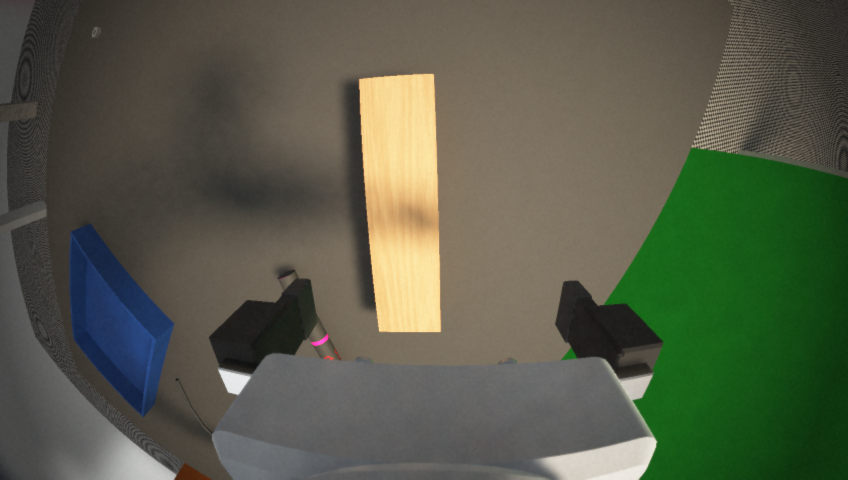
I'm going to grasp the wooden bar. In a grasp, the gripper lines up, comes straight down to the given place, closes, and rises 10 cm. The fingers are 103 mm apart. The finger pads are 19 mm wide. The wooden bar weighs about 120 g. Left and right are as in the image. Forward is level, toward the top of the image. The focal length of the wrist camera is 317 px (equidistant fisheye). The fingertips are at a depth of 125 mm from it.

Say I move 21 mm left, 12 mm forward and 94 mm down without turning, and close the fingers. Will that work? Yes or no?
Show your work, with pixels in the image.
Open fingertips: (332, 219) and (482, 219)
Their height above the table: 12 mm
Way in: clear.
The fingers overlap it by 15 mm from their tips.
Width at the pads: 44 mm
Once gripped, the pads press on it head-on.
Weight: about 120 g
Center of mass: (404, 210), 6 mm horizontally from the middle of where it's gripped
The pads can hold that.
Answer: Yes

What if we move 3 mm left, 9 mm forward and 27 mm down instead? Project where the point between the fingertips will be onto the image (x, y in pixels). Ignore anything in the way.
(430, 260)

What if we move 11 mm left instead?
(408, 305)

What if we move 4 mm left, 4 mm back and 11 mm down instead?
(427, 301)

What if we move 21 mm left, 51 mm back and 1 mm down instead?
(391, 391)
